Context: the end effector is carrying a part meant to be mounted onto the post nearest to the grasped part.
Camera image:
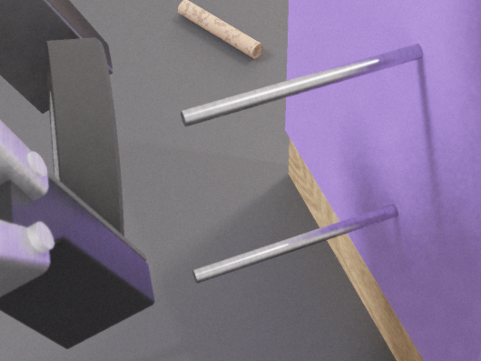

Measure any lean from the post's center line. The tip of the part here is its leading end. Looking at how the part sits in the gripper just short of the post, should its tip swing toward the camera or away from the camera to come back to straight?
Its tip should swing 2.1° away from the camera.
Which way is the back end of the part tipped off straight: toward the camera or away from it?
The back end is tipped away from the camera.
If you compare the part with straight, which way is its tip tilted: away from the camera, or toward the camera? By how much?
Toward the camera, 2.1 degrees
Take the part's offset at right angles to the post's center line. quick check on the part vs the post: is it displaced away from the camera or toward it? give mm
away from the camera, 8 mm
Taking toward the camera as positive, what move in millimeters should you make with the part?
8 mm
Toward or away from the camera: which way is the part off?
Away from the camera
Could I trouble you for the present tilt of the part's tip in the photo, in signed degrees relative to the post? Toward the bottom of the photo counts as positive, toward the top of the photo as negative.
+11.0°
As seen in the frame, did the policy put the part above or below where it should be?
Below
